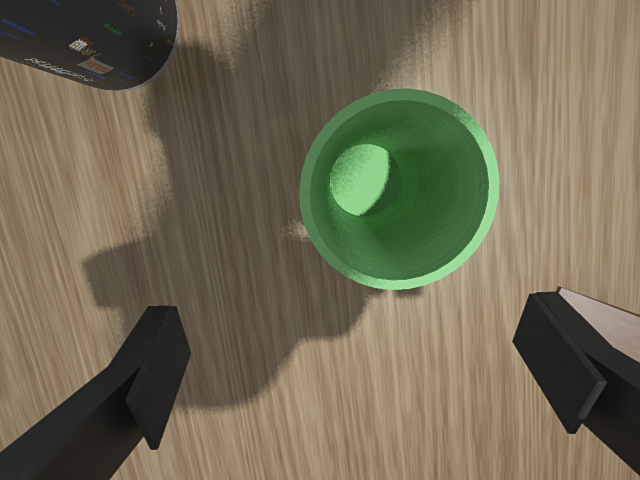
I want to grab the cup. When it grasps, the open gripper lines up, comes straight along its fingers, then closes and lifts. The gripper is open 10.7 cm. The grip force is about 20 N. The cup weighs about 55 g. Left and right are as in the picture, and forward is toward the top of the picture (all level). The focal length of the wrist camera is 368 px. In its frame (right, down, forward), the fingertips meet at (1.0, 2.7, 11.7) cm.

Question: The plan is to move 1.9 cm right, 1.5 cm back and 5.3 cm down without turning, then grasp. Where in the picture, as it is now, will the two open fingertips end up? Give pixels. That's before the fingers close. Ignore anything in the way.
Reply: (268, 308) and (495, 299)

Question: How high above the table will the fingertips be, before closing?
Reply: 5.4 cm

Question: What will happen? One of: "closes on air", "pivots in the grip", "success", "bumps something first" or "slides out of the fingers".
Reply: closes on air

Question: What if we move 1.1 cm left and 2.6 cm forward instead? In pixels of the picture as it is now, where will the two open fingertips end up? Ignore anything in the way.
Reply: (140, 249) and (492, 237)
